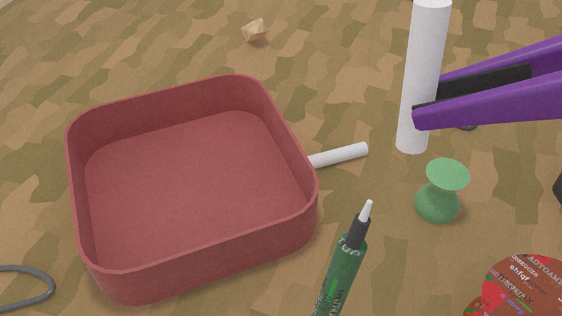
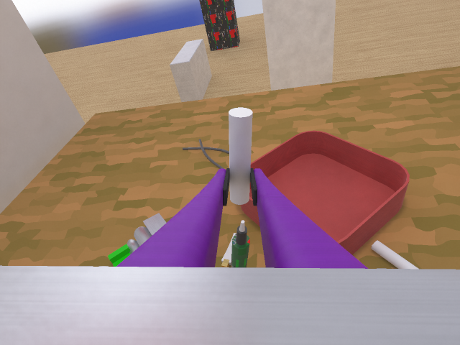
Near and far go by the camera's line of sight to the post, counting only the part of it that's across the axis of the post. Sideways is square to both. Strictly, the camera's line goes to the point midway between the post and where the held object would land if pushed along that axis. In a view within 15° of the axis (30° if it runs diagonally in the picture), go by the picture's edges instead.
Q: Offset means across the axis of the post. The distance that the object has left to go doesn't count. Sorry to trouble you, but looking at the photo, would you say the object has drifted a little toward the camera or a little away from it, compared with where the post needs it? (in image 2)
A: toward

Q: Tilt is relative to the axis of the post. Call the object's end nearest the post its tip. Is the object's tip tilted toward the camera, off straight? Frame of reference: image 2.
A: Yes.

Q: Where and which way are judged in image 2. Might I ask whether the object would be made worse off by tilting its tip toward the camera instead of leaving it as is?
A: Yes

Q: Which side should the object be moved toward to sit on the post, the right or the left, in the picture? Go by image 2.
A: right

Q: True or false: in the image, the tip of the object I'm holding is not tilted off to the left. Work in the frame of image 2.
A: True

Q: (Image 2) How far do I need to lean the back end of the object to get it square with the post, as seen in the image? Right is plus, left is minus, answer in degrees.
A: 2.6°

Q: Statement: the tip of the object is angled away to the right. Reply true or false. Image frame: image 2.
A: true
